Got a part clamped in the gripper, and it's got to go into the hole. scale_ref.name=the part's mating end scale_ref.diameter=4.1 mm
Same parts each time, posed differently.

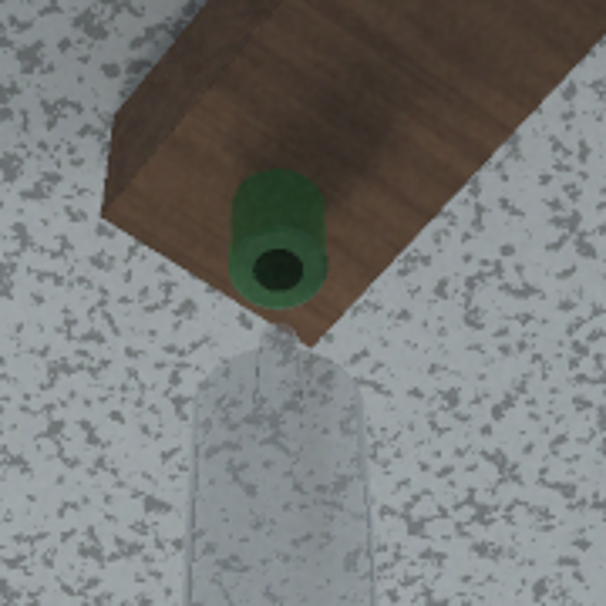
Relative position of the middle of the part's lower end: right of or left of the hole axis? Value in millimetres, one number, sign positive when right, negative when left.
-0.1

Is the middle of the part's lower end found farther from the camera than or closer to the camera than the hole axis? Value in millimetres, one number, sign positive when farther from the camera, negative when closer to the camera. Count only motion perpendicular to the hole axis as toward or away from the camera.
+0.1

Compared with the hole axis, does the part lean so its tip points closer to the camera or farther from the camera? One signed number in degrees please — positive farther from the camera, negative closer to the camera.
0

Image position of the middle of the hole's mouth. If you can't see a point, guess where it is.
(278, 270)

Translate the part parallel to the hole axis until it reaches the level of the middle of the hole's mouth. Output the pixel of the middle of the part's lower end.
(277, 271)

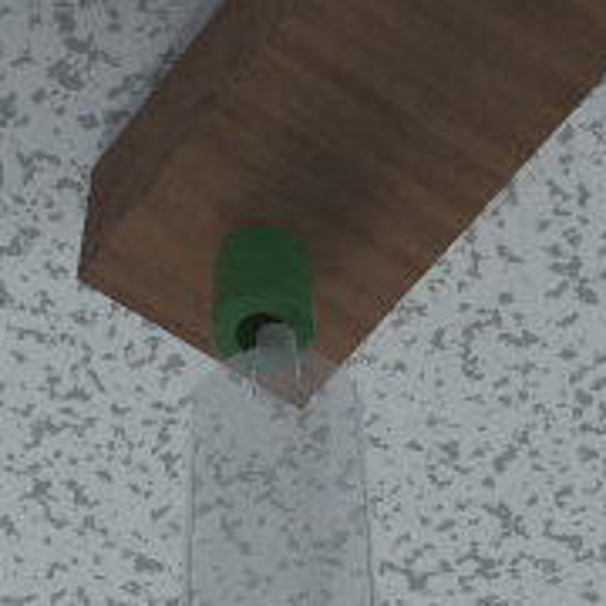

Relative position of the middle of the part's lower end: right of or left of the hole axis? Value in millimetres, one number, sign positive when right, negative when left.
+1.3

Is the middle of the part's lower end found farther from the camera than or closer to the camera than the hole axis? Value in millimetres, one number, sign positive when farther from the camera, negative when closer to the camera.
-0.1

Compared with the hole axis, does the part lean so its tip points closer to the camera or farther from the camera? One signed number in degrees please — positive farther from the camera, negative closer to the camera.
0

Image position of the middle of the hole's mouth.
(261, 334)

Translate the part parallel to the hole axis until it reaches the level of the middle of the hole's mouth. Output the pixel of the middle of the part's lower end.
(276, 334)

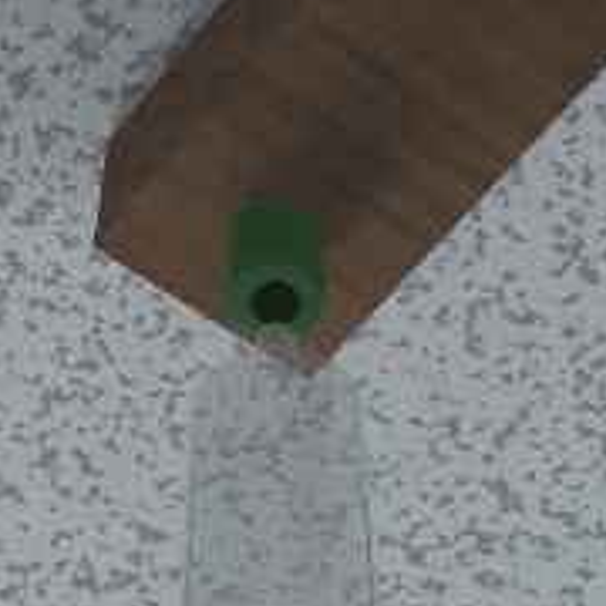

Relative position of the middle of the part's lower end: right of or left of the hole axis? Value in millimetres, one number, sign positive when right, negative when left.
0.0

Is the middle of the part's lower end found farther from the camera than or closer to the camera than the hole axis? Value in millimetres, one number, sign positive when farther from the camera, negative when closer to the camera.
0.0

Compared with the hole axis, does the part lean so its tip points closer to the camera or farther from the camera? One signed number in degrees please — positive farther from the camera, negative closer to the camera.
0

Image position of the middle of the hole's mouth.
(275, 303)

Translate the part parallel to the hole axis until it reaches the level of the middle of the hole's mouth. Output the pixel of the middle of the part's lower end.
(275, 303)

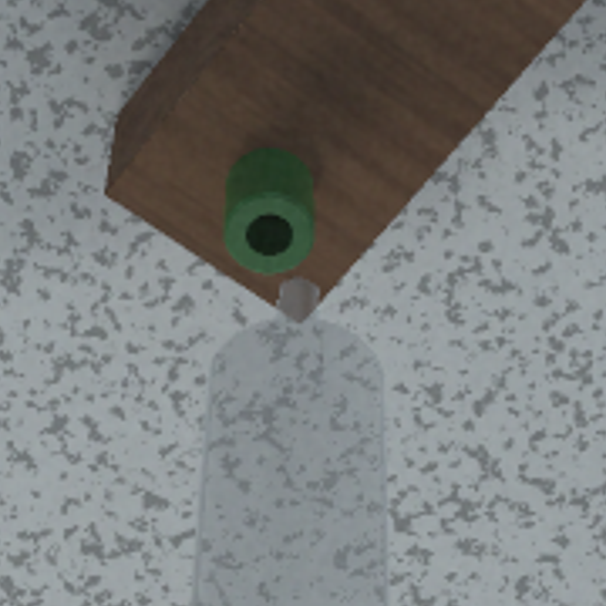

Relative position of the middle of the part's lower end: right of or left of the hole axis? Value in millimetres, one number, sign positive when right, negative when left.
+2.6

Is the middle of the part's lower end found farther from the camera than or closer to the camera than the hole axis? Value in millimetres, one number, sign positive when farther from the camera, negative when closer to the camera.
-7.7

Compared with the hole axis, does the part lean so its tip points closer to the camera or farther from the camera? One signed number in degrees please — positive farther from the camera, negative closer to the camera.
-11

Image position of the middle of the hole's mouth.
(269, 235)

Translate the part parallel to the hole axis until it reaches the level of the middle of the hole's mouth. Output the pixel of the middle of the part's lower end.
(294, 163)

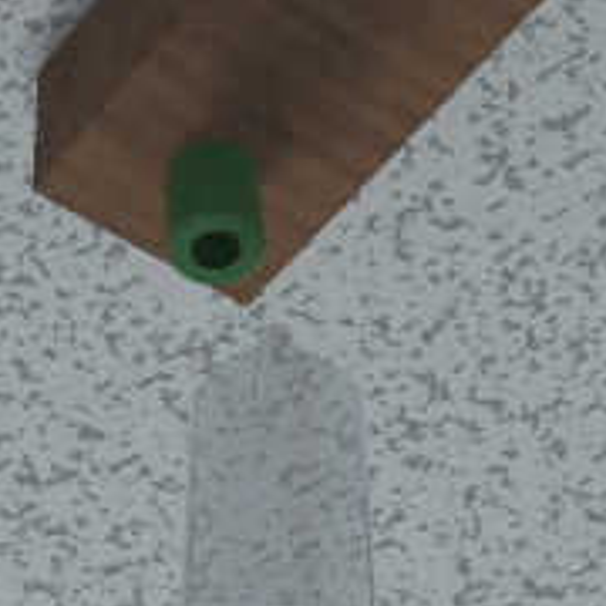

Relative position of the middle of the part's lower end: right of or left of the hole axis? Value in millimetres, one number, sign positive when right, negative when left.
+4.7

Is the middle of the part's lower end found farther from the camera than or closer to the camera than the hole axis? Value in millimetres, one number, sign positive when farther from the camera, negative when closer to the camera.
+0.6

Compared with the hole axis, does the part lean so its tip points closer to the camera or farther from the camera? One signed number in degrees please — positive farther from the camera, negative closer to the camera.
+7

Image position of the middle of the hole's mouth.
(216, 250)

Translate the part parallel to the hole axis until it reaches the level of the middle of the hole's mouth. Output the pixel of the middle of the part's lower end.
(267, 251)

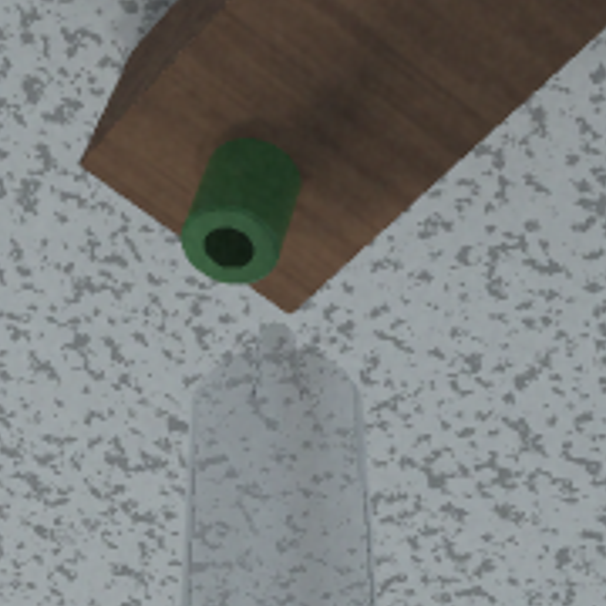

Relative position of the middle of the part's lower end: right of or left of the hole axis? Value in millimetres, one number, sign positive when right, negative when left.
+6.4

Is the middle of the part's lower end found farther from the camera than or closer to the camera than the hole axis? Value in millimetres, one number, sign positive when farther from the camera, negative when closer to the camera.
+1.5

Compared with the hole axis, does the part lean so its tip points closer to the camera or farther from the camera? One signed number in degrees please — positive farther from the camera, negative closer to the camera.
+9

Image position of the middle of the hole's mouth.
(228, 248)

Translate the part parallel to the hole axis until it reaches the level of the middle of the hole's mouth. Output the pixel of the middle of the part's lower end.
(293, 282)

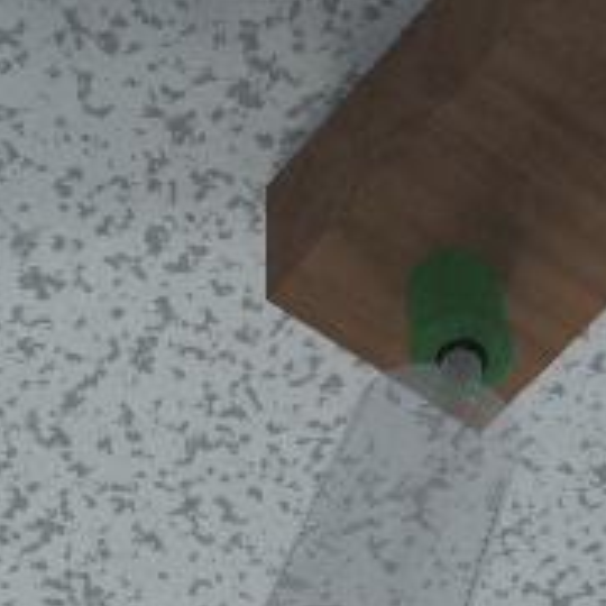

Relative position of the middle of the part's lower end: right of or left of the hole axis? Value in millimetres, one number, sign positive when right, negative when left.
+0.1

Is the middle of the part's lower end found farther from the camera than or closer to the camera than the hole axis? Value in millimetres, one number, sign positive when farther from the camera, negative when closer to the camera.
+0.1

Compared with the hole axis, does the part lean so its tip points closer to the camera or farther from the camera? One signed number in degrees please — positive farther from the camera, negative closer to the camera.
+5

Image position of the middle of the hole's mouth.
(461, 360)

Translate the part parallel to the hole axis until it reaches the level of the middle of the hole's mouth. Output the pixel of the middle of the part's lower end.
(462, 360)

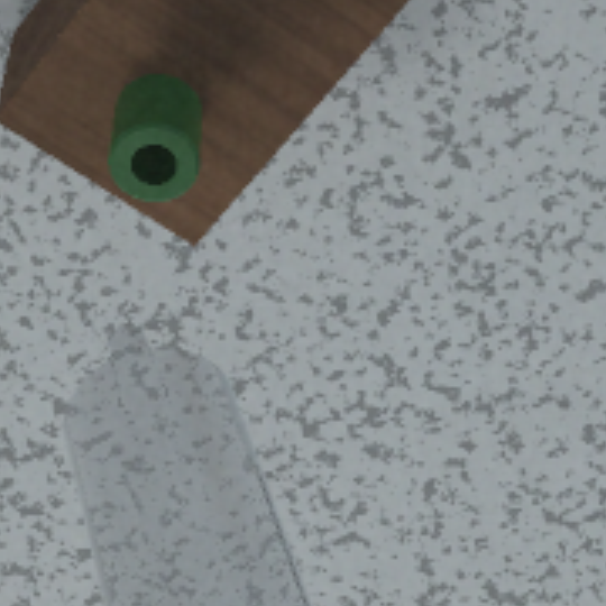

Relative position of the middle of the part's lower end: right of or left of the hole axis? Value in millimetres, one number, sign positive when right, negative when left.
-1.0

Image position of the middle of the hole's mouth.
(154, 164)

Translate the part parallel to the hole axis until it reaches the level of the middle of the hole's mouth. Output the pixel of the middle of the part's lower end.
(143, 165)
